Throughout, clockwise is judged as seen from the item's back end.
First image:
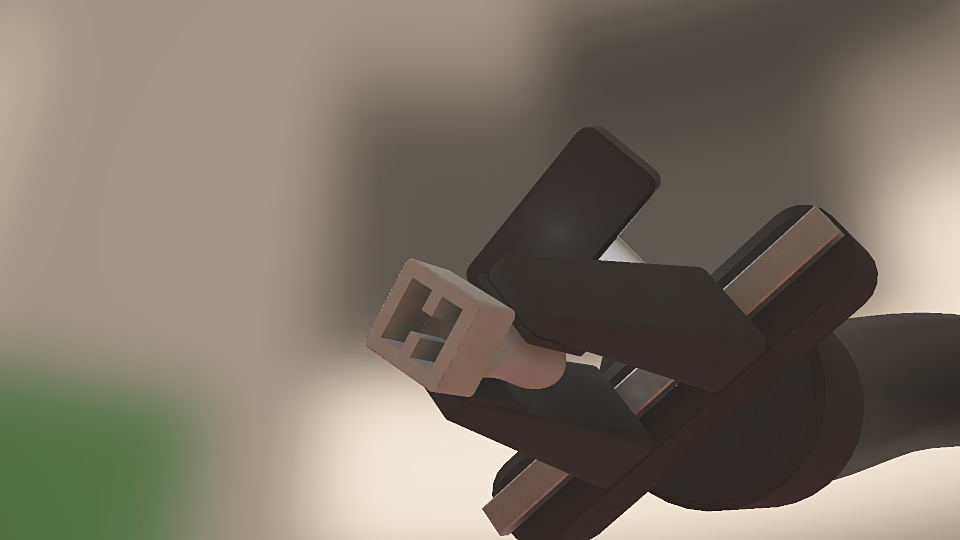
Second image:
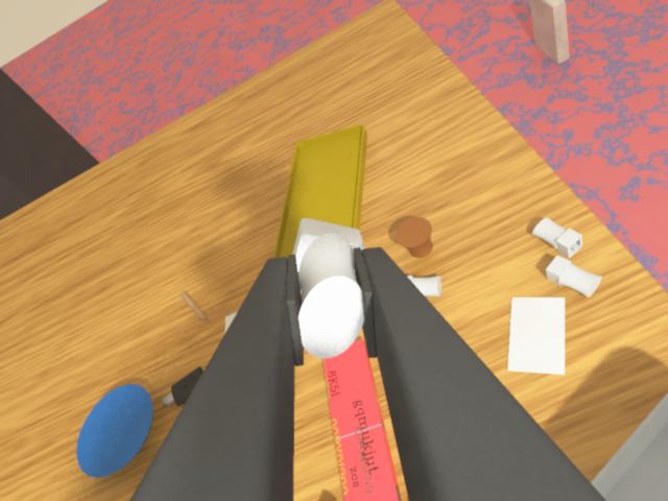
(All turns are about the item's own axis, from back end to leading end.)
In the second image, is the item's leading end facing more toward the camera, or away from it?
Away
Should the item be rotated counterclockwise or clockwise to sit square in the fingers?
Counterclockwise
